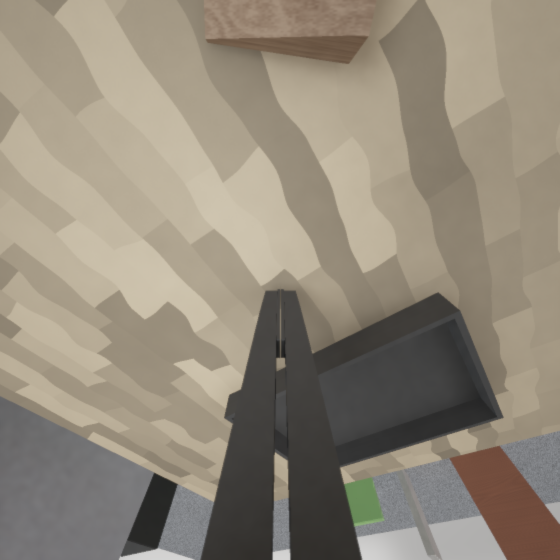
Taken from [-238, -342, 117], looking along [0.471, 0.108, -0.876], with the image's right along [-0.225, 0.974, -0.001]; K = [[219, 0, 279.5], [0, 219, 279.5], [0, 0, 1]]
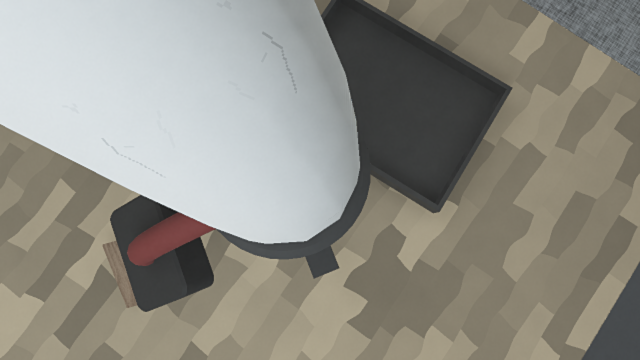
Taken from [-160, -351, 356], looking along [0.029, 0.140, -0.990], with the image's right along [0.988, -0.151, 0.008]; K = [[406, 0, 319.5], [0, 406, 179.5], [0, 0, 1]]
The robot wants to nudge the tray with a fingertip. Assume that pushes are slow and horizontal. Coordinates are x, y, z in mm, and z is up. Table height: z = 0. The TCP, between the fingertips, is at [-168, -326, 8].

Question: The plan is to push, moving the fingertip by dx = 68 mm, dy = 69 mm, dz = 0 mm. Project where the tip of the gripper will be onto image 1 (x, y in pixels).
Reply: [347, 385]

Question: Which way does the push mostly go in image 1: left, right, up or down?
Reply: down

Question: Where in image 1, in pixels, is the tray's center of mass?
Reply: [358, 400]

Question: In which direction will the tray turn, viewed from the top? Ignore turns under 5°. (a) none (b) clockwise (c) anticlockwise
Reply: a
